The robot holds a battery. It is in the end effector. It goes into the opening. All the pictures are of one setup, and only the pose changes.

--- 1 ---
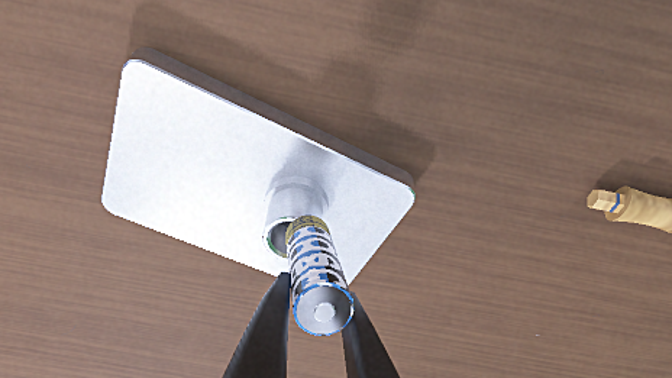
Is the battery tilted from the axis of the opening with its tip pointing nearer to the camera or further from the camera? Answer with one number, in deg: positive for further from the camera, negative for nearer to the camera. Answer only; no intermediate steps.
20
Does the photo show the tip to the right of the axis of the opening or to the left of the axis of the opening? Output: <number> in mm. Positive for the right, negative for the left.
5
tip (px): (307, 236)
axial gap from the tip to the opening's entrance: 6 mm

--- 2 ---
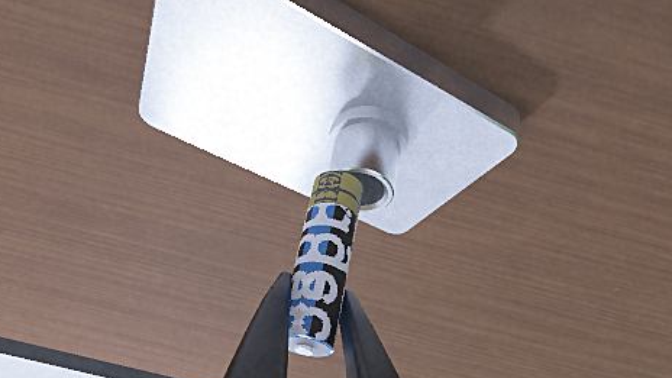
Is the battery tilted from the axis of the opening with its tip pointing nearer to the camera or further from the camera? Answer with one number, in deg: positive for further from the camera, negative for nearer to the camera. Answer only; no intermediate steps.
0
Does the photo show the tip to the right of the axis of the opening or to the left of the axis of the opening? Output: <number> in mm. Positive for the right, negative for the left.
-6
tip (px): (338, 186)
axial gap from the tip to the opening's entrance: 0 mm

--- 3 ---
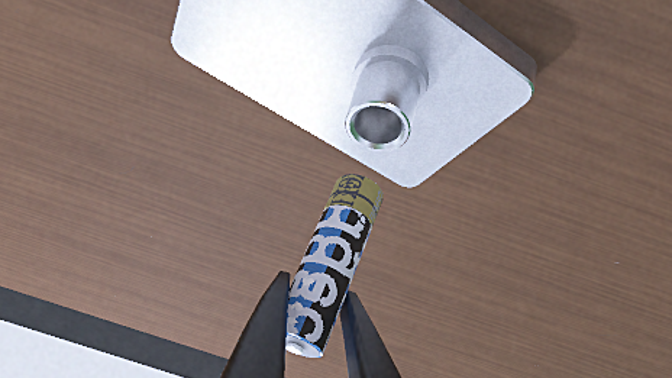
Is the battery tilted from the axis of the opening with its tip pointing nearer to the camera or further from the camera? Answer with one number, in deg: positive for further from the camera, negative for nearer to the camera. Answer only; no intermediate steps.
-1
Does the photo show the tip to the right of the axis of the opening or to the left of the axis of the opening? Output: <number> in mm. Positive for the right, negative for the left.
0
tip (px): (359, 190)
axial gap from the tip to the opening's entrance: 24 mm
